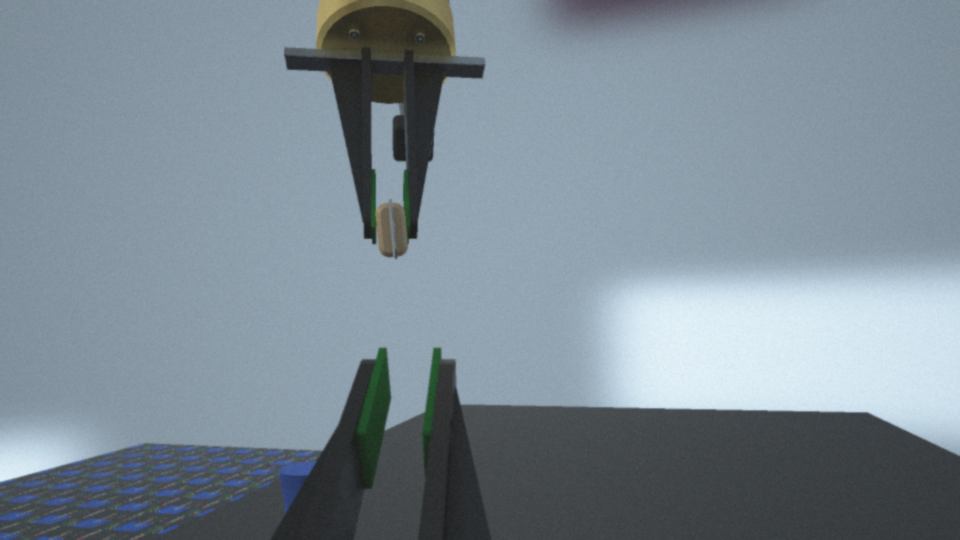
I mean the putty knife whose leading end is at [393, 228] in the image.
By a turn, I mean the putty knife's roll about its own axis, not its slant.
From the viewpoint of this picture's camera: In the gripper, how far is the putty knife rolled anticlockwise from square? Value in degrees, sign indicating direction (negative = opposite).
+5
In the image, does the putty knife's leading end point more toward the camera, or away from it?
Toward
